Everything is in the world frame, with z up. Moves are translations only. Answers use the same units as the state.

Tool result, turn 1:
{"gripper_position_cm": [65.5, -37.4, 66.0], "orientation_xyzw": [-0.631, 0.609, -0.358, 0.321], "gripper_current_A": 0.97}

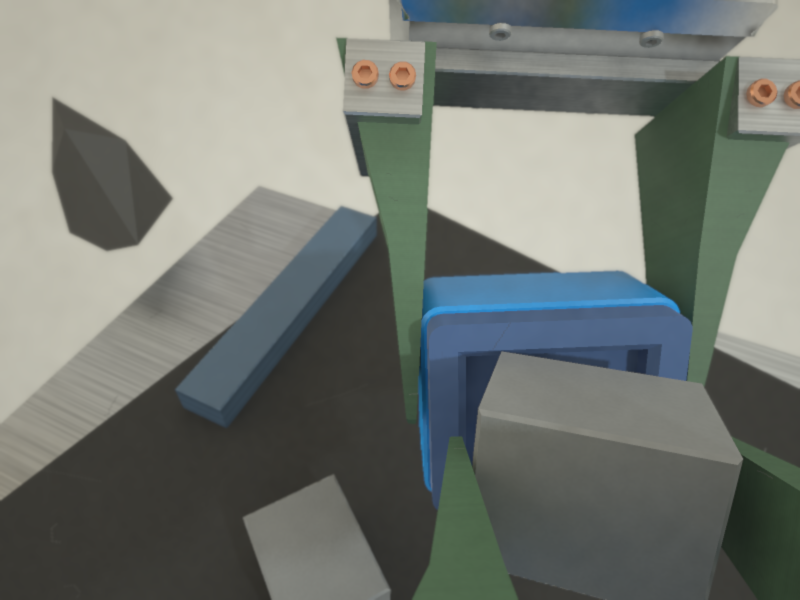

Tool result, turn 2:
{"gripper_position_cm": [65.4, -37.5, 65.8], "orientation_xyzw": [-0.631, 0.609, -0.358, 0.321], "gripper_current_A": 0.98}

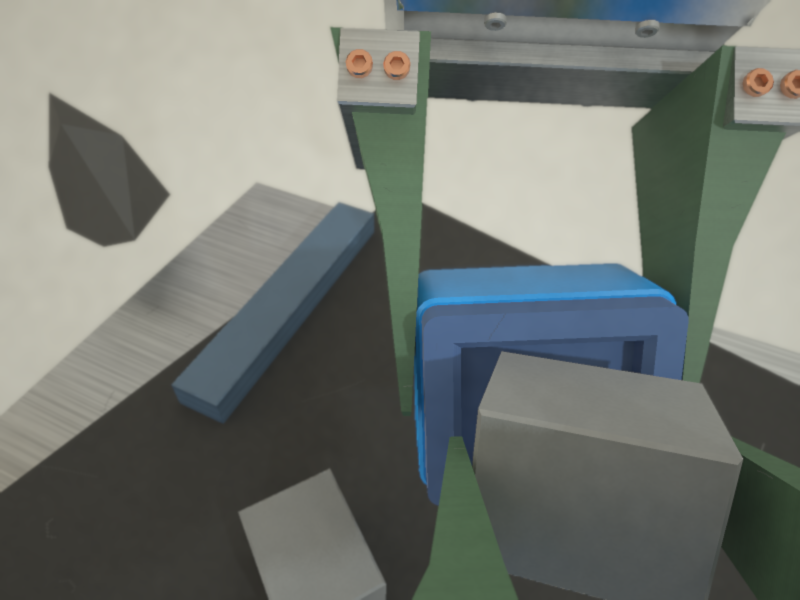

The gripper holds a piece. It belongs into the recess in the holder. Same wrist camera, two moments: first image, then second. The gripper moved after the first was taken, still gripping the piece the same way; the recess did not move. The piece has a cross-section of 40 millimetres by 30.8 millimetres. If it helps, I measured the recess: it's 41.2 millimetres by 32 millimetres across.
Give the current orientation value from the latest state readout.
[-0.631, 0.609, -0.358, 0.321]

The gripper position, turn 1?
[65.5, -37.4, 66.0]
